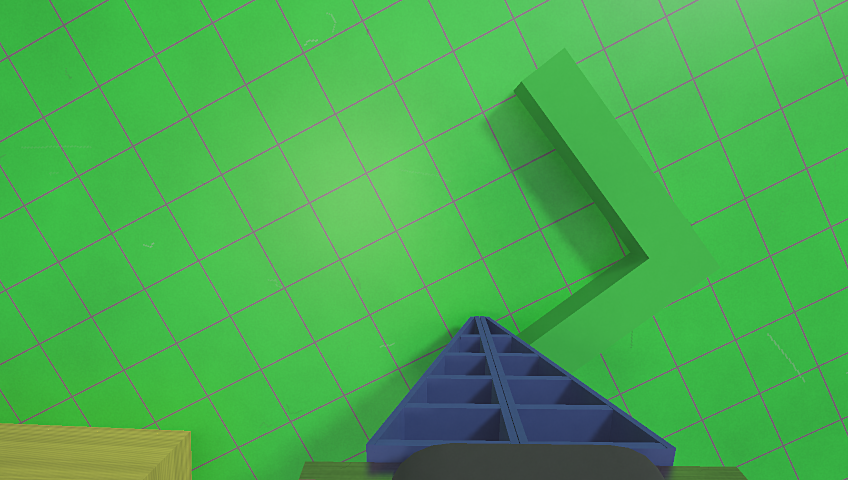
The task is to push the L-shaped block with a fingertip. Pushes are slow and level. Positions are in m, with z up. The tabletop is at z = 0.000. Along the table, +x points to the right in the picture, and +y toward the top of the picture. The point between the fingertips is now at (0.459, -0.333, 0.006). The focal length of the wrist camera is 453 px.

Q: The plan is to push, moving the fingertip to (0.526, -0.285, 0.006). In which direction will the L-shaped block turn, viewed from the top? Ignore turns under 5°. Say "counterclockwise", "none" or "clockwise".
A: none
